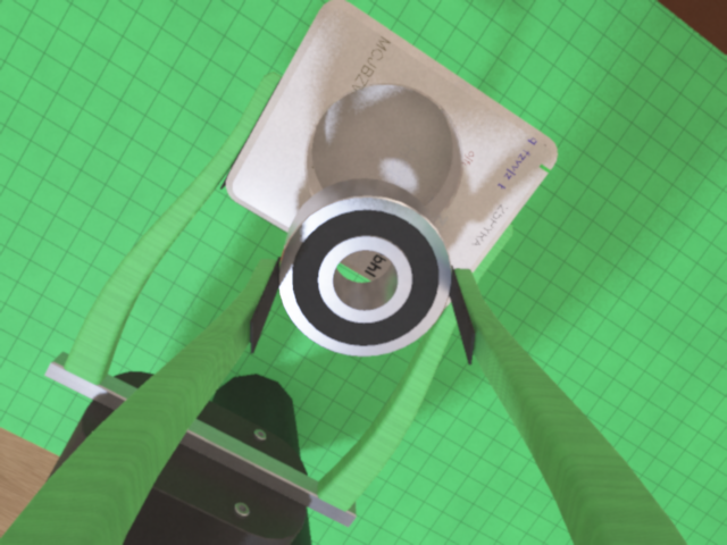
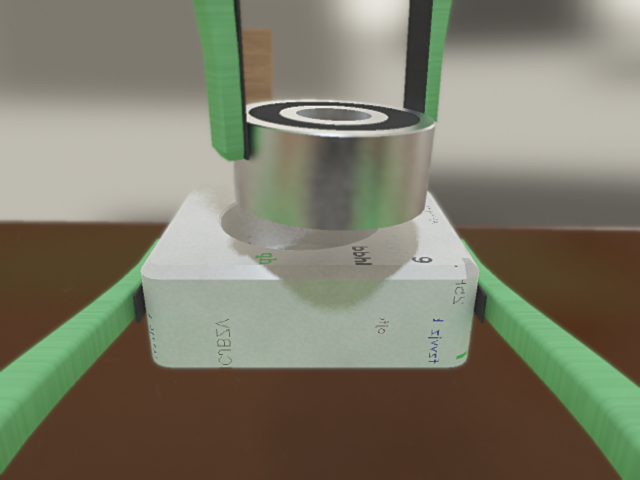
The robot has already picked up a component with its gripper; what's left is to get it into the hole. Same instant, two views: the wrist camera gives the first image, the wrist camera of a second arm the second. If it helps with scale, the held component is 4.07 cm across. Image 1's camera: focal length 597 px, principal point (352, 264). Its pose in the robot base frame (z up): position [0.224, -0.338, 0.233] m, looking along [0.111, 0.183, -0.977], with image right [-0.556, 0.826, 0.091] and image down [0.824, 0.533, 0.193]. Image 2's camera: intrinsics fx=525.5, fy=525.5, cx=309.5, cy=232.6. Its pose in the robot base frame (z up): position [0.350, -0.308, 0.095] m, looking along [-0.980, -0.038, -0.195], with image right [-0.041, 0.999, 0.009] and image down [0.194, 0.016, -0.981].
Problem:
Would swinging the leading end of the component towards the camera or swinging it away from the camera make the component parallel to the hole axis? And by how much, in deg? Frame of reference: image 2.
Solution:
away, 1°
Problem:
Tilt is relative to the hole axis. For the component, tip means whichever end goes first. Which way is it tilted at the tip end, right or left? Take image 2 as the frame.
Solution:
left
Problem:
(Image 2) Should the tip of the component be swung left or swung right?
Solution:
It should be swung right.
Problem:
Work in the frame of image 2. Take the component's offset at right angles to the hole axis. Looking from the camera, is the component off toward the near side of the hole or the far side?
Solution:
Near side
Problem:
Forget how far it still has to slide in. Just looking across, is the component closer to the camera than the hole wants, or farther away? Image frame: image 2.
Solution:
closer
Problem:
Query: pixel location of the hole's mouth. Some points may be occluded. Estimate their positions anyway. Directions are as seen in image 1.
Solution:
(383, 165)
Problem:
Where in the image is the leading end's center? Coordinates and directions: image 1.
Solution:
(362, 255)
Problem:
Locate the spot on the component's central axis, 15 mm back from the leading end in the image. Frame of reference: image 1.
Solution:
(365, 277)
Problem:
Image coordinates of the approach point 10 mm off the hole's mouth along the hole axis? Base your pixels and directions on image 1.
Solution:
(384, 173)
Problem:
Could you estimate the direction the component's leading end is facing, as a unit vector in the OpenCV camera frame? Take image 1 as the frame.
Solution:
[-0.02, -0.36, 0.93]
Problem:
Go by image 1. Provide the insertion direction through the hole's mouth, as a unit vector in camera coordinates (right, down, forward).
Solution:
[0.03, -0.36, 0.93]
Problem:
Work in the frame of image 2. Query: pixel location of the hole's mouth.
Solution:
(300, 215)
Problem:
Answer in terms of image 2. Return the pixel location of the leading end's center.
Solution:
(329, 195)
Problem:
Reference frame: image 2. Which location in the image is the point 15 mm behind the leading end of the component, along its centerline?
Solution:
(333, 125)
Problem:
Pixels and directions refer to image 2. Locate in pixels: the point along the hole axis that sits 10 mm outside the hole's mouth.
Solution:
(300, 178)
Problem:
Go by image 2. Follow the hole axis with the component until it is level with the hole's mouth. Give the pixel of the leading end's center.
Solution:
(328, 248)
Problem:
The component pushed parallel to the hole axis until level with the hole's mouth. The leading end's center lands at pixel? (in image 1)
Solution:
(363, 239)
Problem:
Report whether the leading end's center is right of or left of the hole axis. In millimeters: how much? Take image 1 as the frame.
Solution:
left, 6.1 mm
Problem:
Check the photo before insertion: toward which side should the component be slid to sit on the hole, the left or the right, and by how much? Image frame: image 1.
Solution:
The right, 6.1 mm
